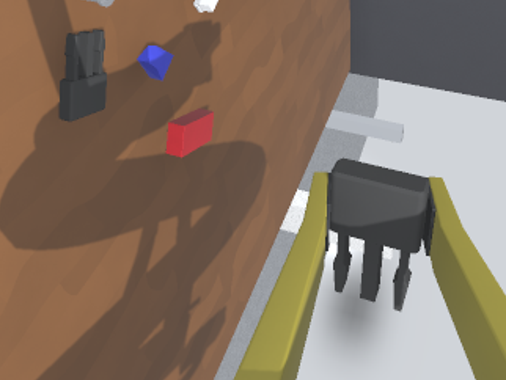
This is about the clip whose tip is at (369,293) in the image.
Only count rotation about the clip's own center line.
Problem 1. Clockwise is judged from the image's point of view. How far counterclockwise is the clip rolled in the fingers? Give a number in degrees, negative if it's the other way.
-17.7
